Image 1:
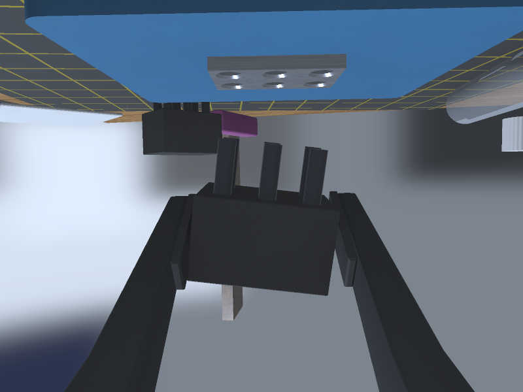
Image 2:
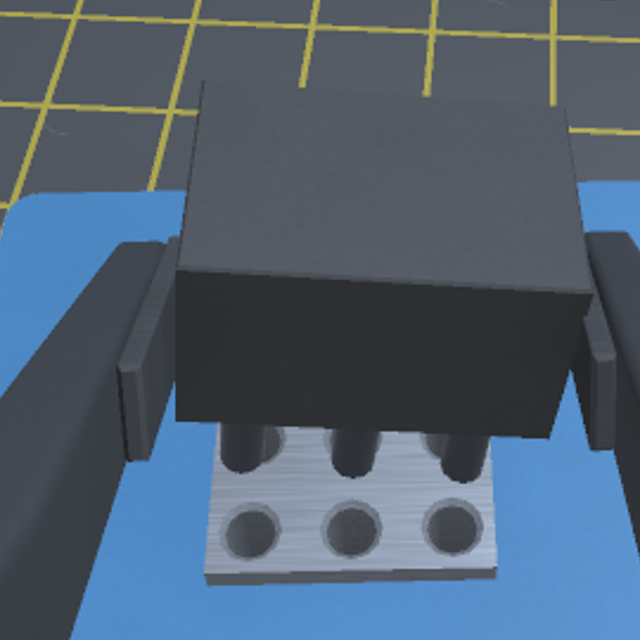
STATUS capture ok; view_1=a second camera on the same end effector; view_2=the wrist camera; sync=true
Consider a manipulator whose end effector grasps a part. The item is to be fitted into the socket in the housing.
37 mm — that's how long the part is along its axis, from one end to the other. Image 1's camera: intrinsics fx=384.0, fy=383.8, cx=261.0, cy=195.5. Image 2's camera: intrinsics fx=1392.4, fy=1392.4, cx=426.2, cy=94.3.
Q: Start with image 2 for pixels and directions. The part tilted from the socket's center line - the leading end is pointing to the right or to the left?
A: left

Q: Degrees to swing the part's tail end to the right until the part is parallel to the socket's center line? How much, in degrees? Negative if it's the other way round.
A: -8

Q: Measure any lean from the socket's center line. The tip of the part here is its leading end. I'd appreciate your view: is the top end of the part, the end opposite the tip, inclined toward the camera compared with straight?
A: No

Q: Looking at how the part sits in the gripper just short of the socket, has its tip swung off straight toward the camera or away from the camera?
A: Its tip has swung 5° toward the camera.

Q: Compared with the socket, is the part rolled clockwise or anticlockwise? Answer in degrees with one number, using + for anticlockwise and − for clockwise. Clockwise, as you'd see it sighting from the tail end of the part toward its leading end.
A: 0

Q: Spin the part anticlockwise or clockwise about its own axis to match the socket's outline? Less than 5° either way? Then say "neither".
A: neither

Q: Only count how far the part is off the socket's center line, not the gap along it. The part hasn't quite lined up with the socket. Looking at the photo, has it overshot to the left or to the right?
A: It has overshot to the right.

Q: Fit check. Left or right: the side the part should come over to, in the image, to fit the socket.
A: Left

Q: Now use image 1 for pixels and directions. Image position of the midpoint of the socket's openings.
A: [275, 80]

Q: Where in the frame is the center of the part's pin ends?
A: [272, 143]

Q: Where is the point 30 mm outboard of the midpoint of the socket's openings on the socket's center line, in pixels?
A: [277, 189]

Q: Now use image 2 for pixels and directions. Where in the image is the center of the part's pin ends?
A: [353, 413]

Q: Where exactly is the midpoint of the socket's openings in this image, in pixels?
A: [352, 482]

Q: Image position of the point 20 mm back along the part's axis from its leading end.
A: [369, 298]

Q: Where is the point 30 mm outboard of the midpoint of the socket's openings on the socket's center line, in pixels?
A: [338, 350]

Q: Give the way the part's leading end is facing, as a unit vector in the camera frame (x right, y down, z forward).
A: [-0.12, 0.74, 0.66]

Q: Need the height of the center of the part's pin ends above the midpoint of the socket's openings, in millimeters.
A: 17.2

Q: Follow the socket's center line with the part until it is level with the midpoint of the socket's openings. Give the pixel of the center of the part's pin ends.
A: [360, 484]

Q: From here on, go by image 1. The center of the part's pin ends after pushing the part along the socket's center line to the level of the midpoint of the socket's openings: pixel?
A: [271, 80]

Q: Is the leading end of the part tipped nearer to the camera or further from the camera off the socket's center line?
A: nearer
